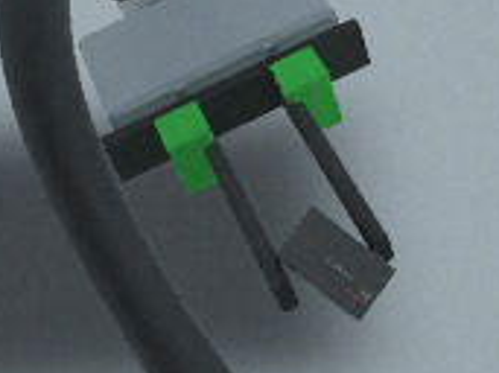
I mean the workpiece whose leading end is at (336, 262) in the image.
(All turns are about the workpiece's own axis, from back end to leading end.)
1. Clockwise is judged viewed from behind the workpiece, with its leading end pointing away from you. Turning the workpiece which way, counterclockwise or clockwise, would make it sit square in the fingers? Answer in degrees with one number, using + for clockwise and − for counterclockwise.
-27
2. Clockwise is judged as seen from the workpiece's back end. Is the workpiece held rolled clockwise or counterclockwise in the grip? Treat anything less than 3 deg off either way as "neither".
Clockwise
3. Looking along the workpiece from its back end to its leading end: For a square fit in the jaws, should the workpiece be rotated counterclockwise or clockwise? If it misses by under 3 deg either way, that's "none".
Counterclockwise
